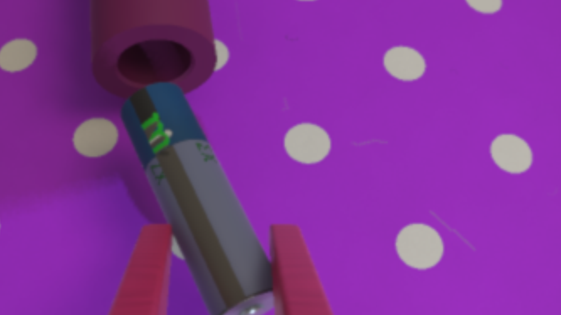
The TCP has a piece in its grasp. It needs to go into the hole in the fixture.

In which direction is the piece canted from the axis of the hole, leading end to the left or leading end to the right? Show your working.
Leading end at (151, 104)
30 mm back along its center line: (207, 220)
If it were straight, that would be at (163, 232)
The difference has a component of 44.8 px to the right
At about 5.19 px/mm, that's 44.8 / 5.19 = 8.6 mm
Its back end leans asin(8.6 / 30) = 17° that way, so its leading end points to the left
Answer: left

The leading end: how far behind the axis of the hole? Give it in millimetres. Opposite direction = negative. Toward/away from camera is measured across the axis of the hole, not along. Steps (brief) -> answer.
Leading end at (151, 104), hole at (154, 65)
Gap along the axis ≈ 12.3 mm
Pushed straight in, it lands at (147, 58)
Its miss has a component of 7.3 px toward the viewer
Scale that way ≈ 2.73 px/mm
Offset = 7.3 / 2.73 = 2.7 mm
Answer: -2.7

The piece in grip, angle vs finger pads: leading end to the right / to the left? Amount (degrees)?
24° left

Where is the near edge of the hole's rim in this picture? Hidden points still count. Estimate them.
(152, 41)

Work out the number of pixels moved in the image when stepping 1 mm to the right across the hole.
4.5

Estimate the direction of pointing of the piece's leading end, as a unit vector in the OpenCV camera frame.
[-0.40, -0.82, 0.40]
